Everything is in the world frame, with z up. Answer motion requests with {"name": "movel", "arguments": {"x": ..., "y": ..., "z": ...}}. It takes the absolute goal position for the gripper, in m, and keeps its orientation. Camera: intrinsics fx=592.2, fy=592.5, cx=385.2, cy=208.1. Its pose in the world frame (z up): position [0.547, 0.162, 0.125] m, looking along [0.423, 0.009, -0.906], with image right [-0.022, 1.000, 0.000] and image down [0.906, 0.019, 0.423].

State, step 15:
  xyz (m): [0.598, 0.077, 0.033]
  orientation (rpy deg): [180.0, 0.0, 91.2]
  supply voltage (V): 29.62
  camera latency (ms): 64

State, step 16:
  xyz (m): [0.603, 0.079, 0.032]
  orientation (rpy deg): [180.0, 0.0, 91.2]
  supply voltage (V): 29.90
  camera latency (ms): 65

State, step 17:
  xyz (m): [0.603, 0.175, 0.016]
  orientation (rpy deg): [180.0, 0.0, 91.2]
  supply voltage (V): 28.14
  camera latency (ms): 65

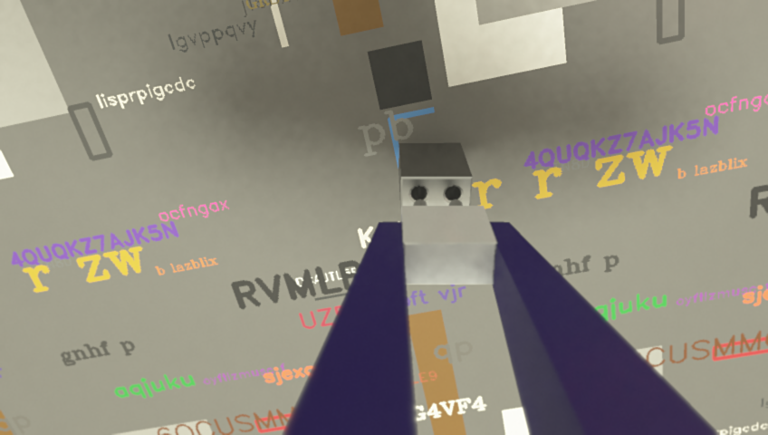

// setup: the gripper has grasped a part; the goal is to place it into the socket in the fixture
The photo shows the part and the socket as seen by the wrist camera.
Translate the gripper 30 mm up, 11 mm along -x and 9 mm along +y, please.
{"name": "movel", "arguments": {"x": 0.592, "y": 0.184, "z": 0.046}}
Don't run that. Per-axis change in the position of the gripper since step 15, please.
[0.005, 0.098, -0.017]
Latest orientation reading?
[180.0, 0.0, 91.2]
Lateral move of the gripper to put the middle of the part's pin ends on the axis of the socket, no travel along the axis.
{"name": "movel", "arguments": {"x": 0.603, "y": 0.175, "z": 0.016}}
